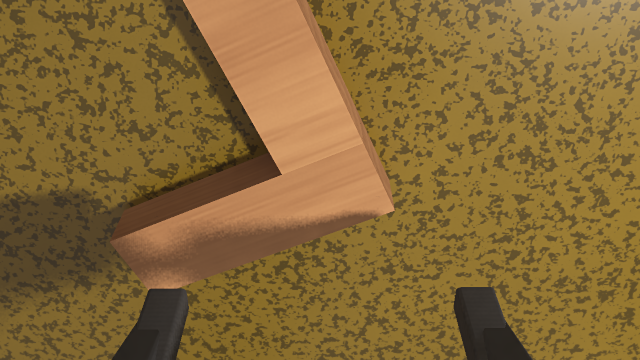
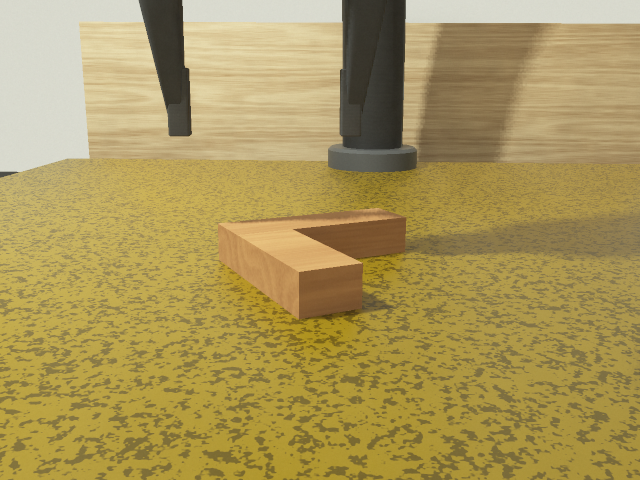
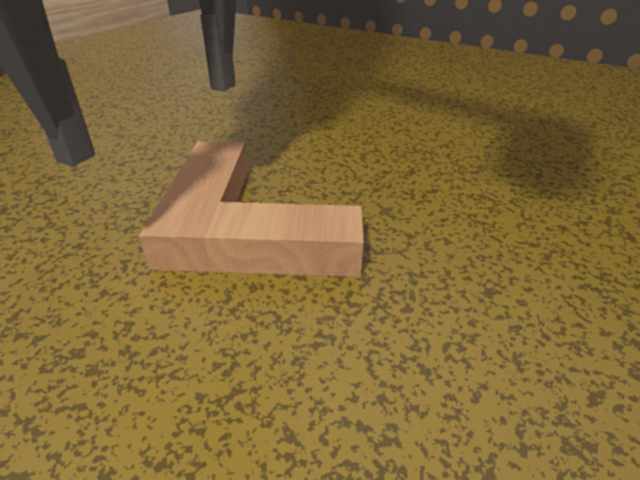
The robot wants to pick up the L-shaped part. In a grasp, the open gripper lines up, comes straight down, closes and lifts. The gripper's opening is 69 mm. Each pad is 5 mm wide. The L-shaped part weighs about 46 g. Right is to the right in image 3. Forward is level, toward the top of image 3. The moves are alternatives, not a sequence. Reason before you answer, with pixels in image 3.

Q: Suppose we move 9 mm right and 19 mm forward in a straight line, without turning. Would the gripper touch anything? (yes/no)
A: Path of the gripper's tip: (162, 117) to (197, 99)
Height above the table: 60 mm to 60 mm
Nothing is in the way.
Answer: no

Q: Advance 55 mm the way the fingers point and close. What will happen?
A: Open fingertips: (131, 276) and (231, 197)
Their height above the table: 5 mm
Way in: a finger hits the L-shaped part at (232, 167).
Answer: A finger hits the L-shaped part on the way in.

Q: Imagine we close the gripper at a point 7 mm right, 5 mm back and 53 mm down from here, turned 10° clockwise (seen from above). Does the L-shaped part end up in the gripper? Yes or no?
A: Open fingertips: (131, 276) and (252, 202)
Their height above the table: 8 mm
Way in: clear.
The fingers overlap it by 11 mm from their tips.
Width at the pads: 40 mm
Once gripped, the pads press on it about 30° from head-on.
Weight: about 46 g
Center of mass: (235, 212), 20 mm horizontally from the middle of where it's gripped
The pads can hold that.
Answer: Yes

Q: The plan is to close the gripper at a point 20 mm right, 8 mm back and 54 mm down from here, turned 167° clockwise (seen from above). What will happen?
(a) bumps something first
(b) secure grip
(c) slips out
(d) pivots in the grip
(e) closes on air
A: Open fingertips: (193, 293) and (255, 201)
Their height above the table: 6 mm
Way in: clear.
The fingers overlap it by 12 mm from their tips.
Width at the pads: 28 mm
Once gripped, the pads press on it about 10° from head-on.
Weight: about 46 g
Center of mass: (235, 212), 18 mm horizontally from the middle of where it's gripped
The pads can hold that.
Answer: b

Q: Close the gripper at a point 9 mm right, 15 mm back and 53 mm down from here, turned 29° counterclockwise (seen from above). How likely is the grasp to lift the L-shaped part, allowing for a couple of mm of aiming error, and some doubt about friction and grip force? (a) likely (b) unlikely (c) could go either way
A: Open fingertips: (211, 205) and (183, 307)
Their height above the table: 7 mm
Way in: a finger hits the L-shaped part at (203, 178).
Answer: b

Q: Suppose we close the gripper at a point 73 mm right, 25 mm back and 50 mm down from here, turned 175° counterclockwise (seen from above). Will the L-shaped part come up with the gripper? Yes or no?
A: Open fingertips: (302, 311) and (384, 218)
Their height above the table: 10 mm
Way in: clear.
The fingers overlap it by 8 mm from their tips.
They meet a corner or a slope.
That's too steep for friction to hold.
Answer: No
